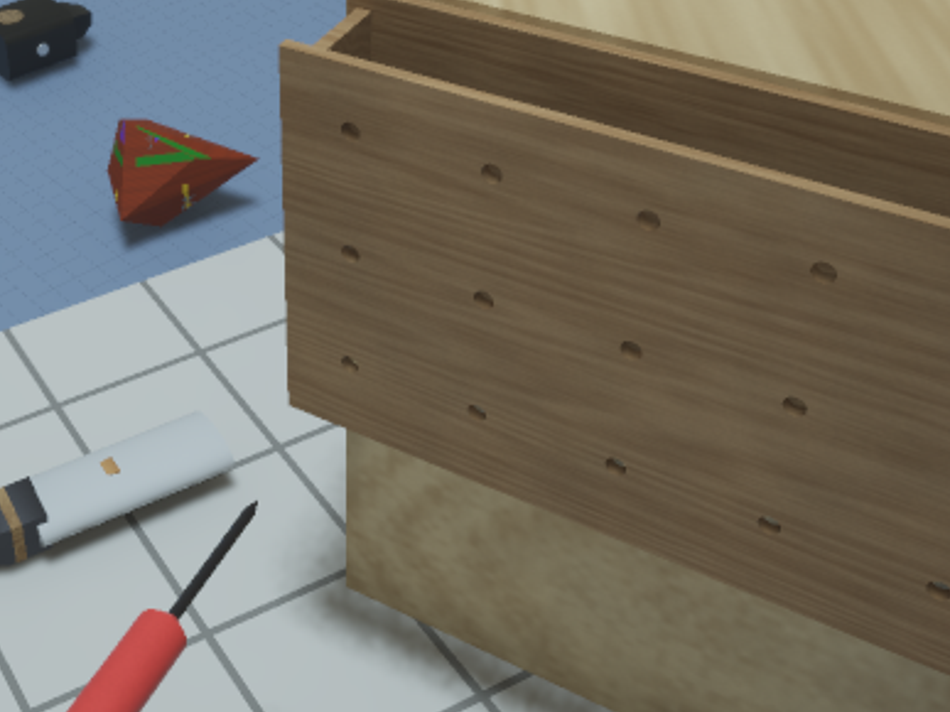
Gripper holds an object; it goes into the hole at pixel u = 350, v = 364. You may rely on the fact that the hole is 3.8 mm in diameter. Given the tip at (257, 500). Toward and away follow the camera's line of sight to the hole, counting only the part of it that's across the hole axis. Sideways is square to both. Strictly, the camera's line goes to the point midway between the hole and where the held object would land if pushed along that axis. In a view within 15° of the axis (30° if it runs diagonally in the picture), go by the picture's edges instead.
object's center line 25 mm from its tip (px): (194, 587)
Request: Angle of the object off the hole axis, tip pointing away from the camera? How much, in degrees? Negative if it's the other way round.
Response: 8
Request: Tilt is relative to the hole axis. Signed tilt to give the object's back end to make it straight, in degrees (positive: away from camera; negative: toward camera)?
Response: +8°
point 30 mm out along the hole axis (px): (267, 459)
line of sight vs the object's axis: 47 deg
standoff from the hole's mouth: 29.1 mm
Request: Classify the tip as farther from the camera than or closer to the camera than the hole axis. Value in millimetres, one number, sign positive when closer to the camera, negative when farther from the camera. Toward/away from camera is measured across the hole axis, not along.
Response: -13.0
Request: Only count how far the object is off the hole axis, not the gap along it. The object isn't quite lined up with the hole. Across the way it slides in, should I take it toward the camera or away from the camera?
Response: toward
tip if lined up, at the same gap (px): (270, 456)
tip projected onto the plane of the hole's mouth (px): (335, 408)
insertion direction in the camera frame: [0.57, -0.49, 0.66]
